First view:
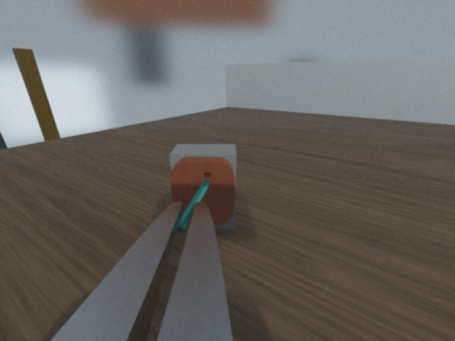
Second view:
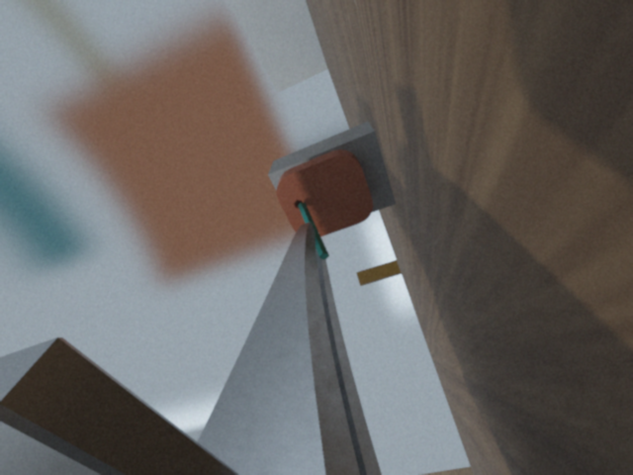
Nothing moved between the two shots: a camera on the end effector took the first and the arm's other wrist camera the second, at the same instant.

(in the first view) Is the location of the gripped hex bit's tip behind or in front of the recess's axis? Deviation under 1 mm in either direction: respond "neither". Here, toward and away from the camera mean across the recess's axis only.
behind
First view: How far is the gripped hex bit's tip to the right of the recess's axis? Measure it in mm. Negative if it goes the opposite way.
+0.6
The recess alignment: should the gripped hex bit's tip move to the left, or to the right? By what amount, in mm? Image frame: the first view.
0.6 mm left
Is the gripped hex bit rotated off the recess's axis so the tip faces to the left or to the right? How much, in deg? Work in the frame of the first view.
13 degrees right
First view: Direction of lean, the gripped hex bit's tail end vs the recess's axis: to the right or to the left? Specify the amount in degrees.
13 degrees left
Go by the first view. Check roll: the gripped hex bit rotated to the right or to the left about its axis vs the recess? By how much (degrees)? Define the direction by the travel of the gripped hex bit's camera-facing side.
Unclear from this view: somewhere between 9 degrees left and 21 degrees right. I'd look again from closer, or from another side.
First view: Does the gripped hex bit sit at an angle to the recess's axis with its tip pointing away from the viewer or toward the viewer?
toward
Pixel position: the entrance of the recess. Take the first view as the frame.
(207, 175)
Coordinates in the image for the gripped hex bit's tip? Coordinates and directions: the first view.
(207, 181)
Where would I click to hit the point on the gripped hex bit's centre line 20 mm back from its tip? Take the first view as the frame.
(195, 201)
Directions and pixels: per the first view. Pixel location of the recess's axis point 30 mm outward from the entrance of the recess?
(202, 199)
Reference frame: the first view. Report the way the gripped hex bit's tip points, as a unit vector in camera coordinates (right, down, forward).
[0.28, -0.56, 0.78]
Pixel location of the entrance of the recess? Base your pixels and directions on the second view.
(299, 204)
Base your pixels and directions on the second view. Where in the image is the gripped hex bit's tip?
(302, 205)
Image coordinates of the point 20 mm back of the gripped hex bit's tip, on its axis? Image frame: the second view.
(312, 228)
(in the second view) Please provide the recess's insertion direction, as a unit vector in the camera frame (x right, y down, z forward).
[0.00, -0.54, 0.84]
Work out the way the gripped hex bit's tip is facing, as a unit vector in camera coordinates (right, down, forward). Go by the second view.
[-0.28, -0.66, 0.70]
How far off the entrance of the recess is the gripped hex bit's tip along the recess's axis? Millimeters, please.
3.5 mm
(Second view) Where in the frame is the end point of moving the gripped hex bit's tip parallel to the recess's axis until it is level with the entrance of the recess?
(302, 202)
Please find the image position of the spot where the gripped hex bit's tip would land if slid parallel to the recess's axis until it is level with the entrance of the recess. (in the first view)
(207, 178)
